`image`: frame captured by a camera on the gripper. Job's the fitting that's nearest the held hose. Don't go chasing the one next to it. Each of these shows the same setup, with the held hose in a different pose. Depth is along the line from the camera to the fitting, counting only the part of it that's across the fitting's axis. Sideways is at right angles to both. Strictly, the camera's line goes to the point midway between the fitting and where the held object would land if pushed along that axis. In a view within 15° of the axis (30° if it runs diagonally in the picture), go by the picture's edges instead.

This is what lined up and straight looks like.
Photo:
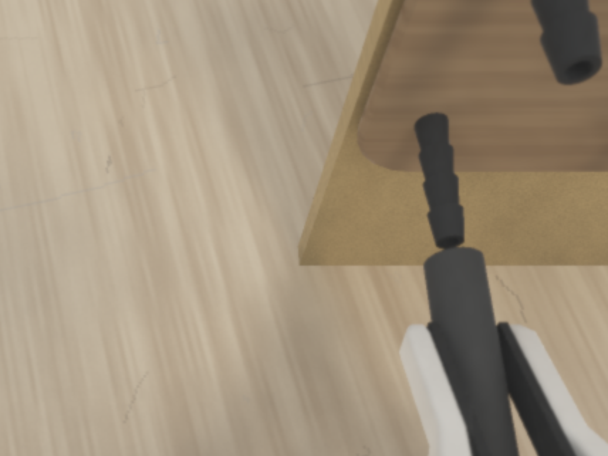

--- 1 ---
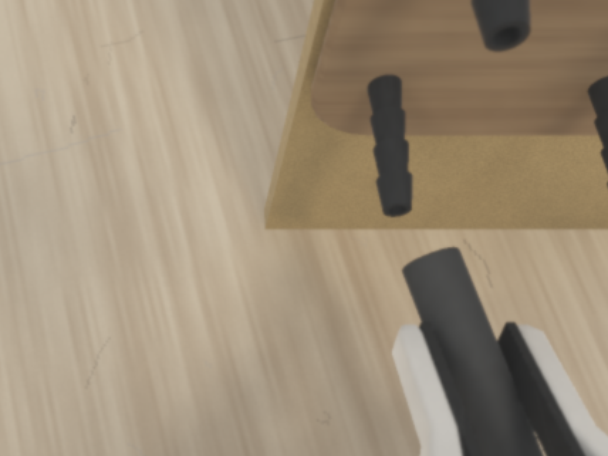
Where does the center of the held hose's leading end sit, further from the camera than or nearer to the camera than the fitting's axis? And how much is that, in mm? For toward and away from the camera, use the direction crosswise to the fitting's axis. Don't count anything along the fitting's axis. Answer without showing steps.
Further, 2.3 mm
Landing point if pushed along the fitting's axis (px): (424,213)
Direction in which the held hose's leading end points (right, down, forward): [-0.29, -0.94, 0.19]
